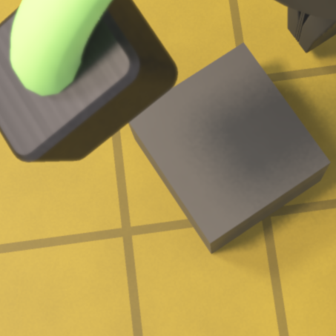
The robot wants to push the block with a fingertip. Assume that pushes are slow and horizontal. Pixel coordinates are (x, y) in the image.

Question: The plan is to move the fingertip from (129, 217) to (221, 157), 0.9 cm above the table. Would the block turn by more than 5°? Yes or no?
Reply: No
